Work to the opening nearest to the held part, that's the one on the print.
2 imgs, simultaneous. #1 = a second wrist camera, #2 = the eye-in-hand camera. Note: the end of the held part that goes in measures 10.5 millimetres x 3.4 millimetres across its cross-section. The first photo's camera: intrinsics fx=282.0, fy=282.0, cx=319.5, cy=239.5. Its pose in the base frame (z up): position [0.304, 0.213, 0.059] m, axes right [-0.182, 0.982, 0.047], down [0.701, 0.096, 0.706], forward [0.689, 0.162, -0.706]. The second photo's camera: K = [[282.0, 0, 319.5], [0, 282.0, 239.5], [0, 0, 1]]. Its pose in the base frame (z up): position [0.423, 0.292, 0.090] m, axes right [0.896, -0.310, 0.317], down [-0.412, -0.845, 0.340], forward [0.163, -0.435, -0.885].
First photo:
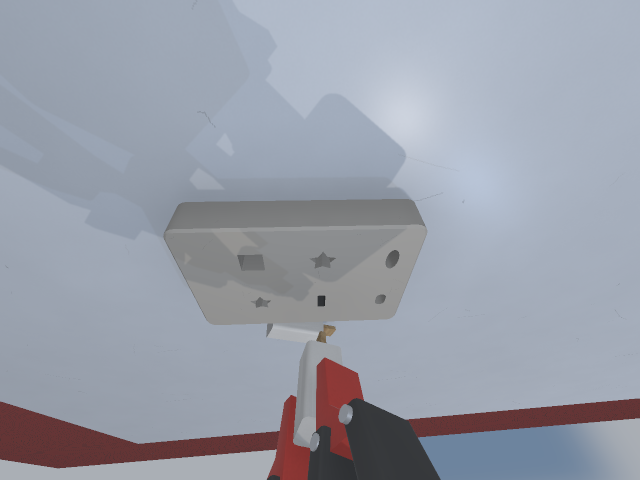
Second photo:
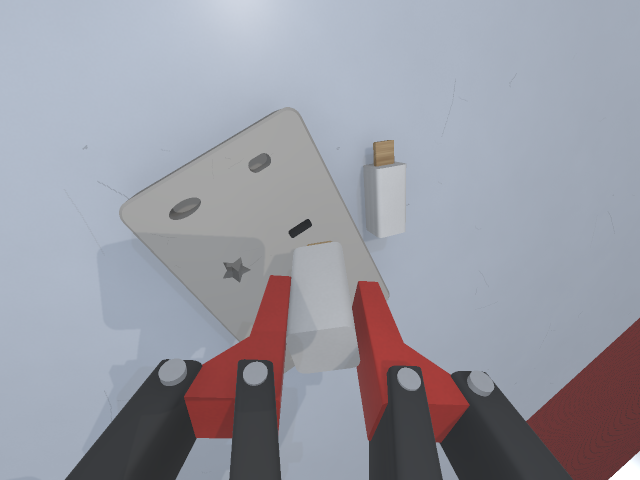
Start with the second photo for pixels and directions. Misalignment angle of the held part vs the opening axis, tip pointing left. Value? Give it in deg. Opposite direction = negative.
-16.6
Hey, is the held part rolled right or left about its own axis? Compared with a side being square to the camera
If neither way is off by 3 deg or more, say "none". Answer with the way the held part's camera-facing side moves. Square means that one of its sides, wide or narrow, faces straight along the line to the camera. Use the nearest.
Left
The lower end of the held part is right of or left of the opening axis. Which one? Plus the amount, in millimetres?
Right, 2.3 mm
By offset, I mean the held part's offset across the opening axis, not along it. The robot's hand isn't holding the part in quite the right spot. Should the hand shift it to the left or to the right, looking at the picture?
It should shift it to the left.
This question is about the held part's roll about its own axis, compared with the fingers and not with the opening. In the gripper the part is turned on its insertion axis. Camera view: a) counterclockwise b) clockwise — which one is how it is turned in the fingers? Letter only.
a
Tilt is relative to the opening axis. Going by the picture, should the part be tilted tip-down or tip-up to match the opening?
tip-down
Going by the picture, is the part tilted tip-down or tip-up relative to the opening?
tip-up
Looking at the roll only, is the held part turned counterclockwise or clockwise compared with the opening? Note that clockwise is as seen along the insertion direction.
Clockwise
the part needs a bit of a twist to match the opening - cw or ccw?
ccw
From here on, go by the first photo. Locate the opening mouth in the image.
(321, 301)
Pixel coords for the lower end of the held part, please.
(320, 338)
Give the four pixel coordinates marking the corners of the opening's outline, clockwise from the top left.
(317, 295), (325, 295), (324, 306), (317, 306)
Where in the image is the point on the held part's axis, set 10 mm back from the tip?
(320, 353)
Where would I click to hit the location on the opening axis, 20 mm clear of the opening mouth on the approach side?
(323, 334)
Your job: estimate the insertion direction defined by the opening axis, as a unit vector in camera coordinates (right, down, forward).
[-0.05, -0.71, 0.71]
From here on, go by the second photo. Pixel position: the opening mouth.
(300, 228)
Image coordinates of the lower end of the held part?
(319, 245)
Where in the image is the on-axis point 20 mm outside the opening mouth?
(313, 243)
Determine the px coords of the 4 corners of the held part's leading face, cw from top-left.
(306, 244), (331, 240), (332, 247), (308, 251)
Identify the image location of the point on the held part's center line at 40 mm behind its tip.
(323, 327)
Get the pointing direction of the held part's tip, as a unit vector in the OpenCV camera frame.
[-0.03, -0.55, 0.84]
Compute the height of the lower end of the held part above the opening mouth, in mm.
21.3 mm
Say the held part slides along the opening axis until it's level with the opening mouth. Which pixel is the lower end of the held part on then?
(305, 229)
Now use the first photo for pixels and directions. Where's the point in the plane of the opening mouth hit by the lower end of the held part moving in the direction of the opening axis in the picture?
(318, 302)
